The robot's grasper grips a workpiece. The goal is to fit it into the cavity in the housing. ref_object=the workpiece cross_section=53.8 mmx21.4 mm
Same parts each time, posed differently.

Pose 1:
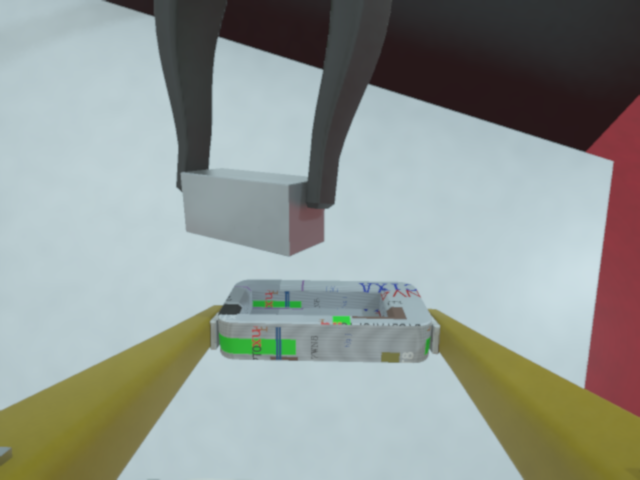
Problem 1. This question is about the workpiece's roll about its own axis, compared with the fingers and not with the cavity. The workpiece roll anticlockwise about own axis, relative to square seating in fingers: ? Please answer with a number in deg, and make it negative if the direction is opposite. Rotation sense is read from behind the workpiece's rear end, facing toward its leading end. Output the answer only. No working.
-5.8

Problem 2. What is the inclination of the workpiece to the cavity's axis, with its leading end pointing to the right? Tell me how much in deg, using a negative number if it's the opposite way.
0.0

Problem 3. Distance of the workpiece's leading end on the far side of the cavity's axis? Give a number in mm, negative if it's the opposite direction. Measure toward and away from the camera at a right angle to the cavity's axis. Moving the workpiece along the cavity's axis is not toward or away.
3.6
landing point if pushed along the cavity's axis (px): [254, 297]

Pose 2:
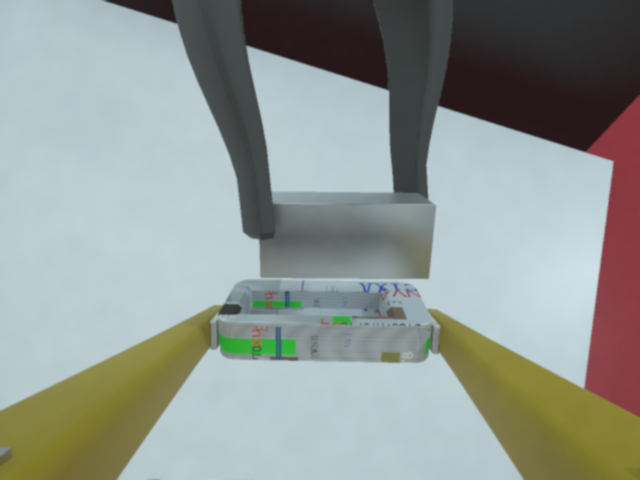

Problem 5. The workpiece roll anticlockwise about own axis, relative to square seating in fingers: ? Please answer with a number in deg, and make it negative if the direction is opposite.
-31.3

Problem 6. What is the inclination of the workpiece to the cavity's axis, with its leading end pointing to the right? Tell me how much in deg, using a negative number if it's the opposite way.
-0.2

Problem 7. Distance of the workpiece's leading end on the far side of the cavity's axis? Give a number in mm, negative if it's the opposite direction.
-20.3
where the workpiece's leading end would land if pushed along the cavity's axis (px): [340, 323]

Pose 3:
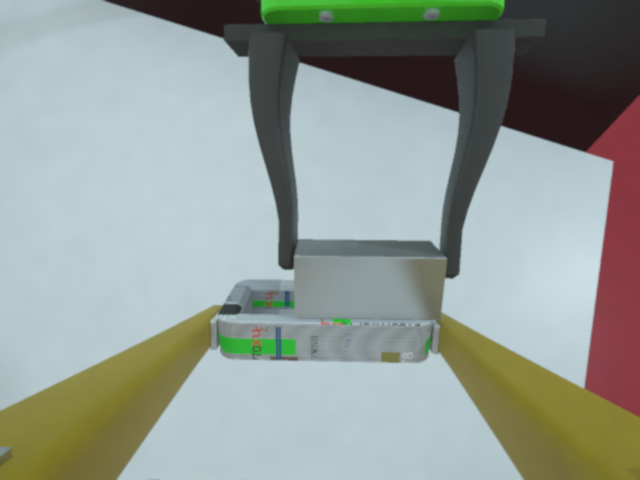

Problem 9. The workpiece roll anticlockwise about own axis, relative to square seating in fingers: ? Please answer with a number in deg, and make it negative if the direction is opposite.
6.6

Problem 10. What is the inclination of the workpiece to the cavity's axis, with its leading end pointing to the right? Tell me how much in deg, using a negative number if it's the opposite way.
0.0

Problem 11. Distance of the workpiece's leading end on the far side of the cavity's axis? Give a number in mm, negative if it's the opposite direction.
-5.5
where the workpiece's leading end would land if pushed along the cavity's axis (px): [364, 306]

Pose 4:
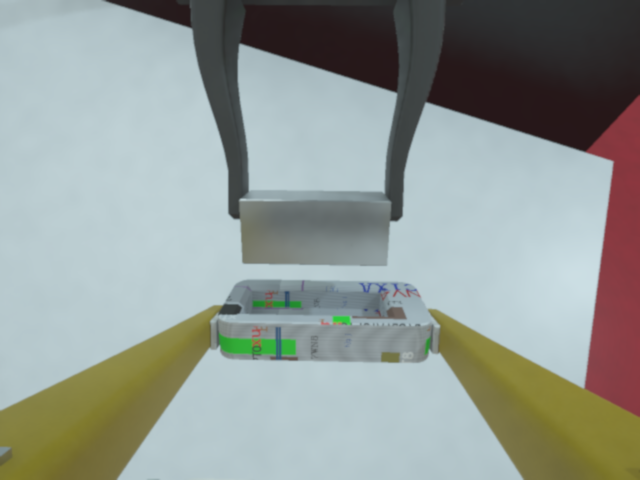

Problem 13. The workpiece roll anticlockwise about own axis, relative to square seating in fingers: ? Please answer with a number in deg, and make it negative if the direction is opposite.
0.0

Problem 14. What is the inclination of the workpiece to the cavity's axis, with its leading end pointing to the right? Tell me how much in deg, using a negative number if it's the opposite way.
0.0

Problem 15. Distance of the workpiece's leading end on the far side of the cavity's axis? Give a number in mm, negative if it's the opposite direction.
0.0
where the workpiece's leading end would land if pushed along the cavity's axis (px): [315, 299]

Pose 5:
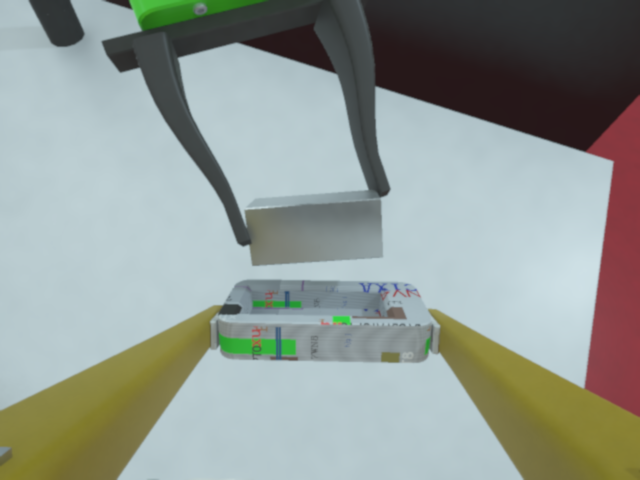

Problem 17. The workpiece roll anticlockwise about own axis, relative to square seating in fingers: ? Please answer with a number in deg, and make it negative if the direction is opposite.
-17.6

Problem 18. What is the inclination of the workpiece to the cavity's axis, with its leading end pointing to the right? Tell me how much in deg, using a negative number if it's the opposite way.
5.3

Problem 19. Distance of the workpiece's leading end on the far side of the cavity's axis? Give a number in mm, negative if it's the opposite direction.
13.9
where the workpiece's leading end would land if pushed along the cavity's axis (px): [317, 285]

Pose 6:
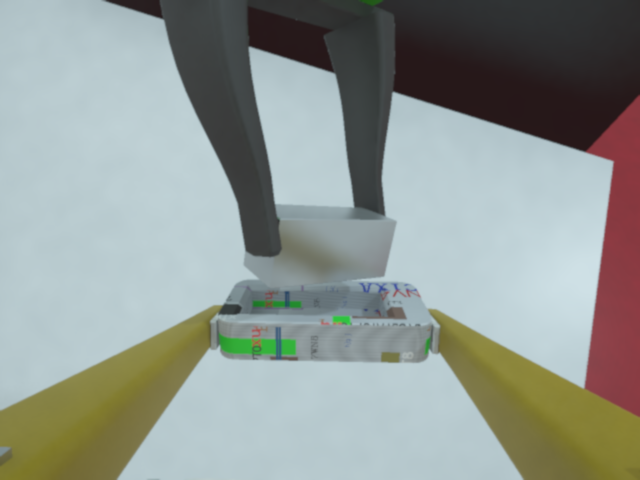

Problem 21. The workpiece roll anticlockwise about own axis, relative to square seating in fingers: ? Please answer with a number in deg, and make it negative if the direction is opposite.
-14.5

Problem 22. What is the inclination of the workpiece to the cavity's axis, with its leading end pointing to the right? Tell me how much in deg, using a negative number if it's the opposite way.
-9.1

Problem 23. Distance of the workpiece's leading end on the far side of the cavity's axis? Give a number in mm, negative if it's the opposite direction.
-2.6
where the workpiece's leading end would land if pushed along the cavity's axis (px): [317, 301]

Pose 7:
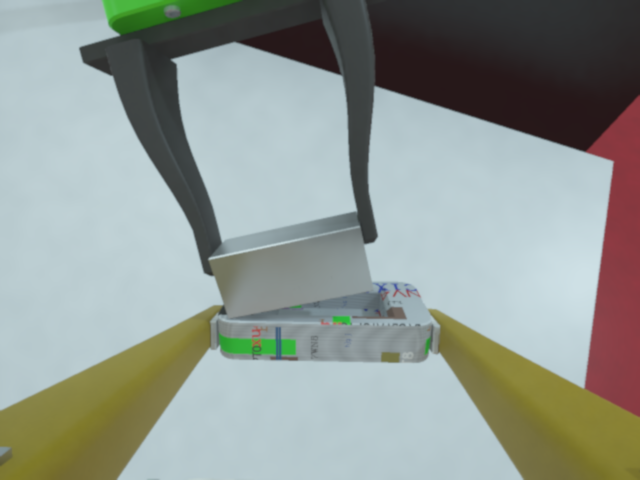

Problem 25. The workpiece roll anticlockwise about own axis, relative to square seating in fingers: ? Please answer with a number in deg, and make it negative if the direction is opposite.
0.0

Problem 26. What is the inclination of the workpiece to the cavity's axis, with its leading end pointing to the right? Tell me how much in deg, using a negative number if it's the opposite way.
13.9

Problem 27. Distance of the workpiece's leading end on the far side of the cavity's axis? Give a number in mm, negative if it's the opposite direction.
-8.4
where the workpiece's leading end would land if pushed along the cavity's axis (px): [302, 308]

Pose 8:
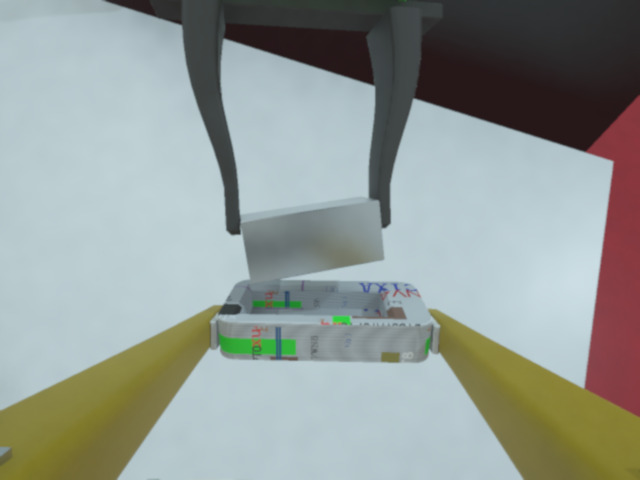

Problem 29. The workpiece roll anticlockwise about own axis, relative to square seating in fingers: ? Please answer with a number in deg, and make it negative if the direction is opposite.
0.6

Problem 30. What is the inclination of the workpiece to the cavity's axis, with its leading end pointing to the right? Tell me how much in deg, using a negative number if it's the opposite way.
7.7

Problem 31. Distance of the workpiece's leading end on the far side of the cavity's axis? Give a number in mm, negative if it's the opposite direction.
5.9
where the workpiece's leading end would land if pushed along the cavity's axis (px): [314, 293]
